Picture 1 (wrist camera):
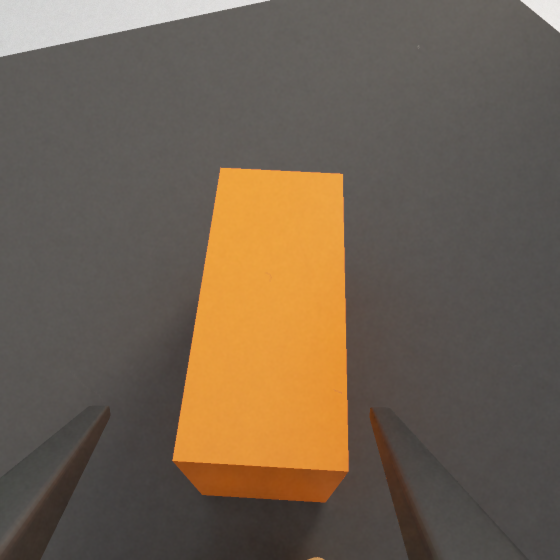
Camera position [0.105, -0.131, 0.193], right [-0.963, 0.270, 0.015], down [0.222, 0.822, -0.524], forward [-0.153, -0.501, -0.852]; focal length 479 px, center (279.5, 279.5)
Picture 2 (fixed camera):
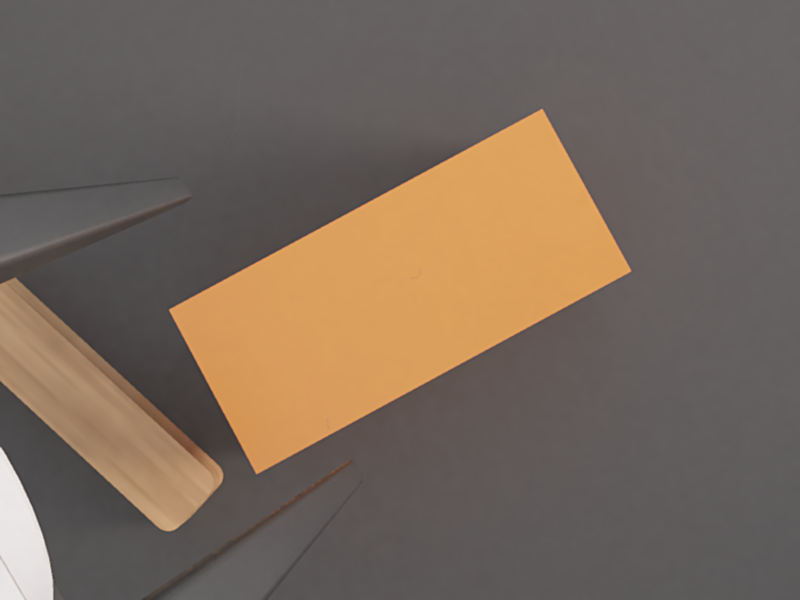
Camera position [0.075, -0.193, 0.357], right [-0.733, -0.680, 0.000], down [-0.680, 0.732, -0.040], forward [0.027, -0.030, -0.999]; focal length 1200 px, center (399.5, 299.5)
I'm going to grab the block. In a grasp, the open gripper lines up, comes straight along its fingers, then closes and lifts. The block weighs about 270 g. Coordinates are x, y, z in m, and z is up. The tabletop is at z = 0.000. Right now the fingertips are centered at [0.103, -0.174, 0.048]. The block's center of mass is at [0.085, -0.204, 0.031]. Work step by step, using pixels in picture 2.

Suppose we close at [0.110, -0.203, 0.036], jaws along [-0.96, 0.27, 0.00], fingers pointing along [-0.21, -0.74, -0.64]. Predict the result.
Open fingertips: [252, 110] and [405, 360]
Their height above the table: 0.036 m
Way in: a finger hits the block at [295, 450].
Answer: A finger hits the block on the way in.
